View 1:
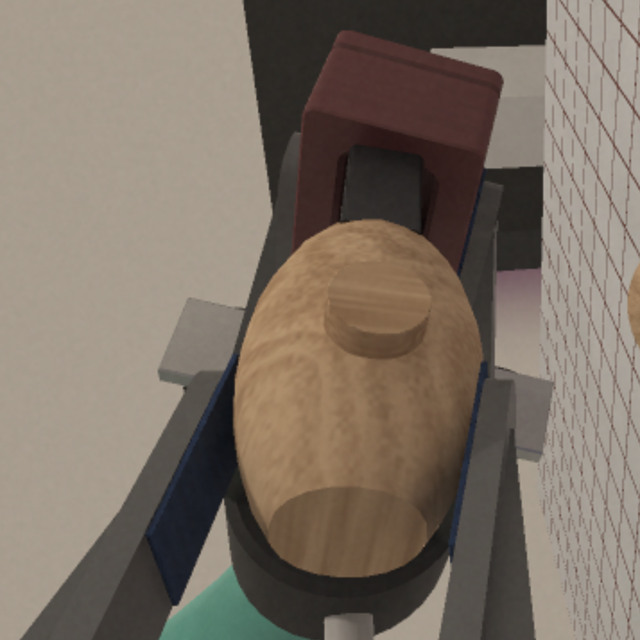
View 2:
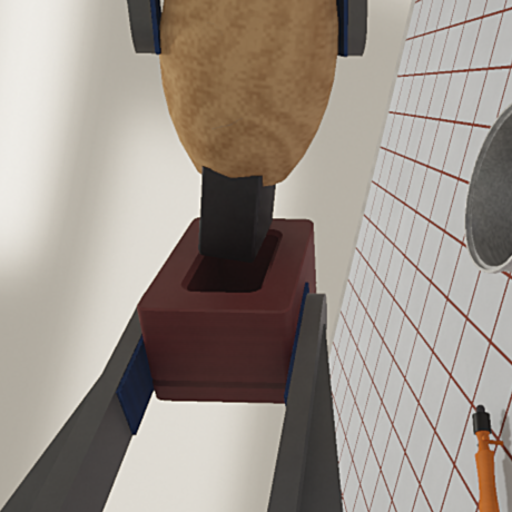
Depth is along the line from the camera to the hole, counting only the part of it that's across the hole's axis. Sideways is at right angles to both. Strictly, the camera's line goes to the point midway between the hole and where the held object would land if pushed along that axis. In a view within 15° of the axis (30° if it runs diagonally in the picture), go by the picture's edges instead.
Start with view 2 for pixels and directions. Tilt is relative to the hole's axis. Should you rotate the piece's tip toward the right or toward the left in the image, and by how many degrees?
Toward the right, 9°
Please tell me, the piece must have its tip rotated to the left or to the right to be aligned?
To the right.
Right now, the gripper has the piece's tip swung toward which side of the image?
Left
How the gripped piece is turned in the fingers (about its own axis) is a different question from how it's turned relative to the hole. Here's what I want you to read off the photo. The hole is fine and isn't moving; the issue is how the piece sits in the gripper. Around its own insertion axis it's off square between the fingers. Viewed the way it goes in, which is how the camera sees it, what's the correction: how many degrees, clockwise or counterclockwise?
15 degrees counterclockwise
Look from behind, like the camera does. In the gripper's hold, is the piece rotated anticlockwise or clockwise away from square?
It's rotated clockwise by 15 degrees.
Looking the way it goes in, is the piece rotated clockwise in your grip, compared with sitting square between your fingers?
Yes
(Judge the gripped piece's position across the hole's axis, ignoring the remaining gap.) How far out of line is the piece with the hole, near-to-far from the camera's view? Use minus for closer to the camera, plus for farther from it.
+6 mm
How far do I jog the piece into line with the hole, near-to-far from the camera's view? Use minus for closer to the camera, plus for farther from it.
-6 mm
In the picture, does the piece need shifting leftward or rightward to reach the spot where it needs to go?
It needs shifting leftward.
